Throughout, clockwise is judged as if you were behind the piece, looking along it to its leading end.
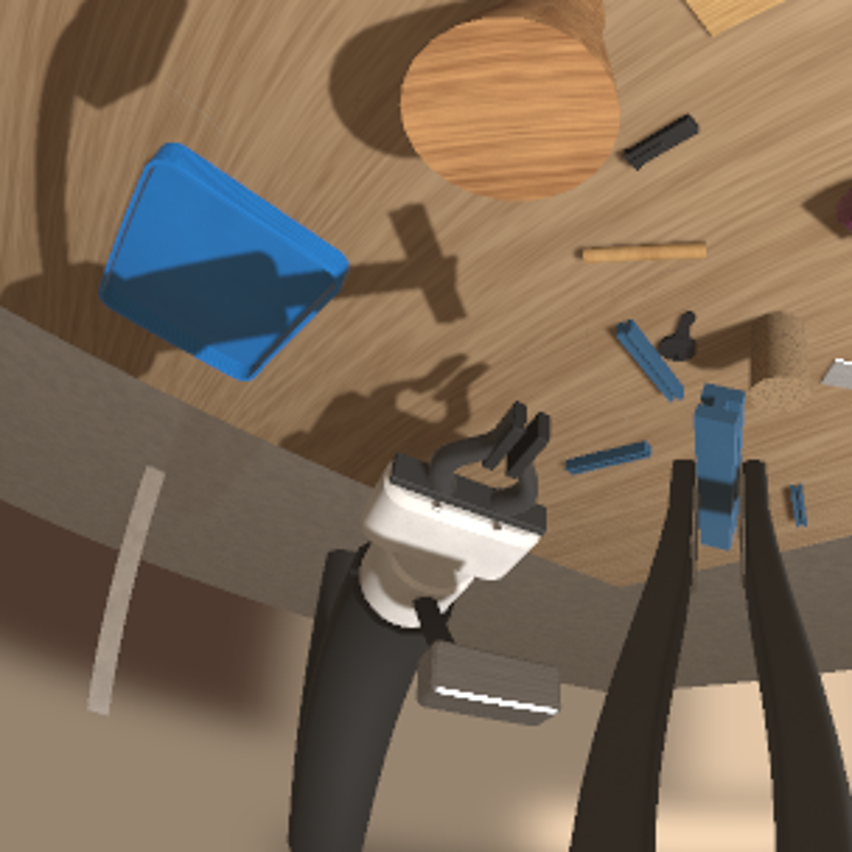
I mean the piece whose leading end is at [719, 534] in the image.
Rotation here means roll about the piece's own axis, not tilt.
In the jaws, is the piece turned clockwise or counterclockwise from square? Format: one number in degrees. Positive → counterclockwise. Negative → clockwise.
-14
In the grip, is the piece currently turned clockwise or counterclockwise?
Clockwise
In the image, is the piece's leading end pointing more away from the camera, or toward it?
Away
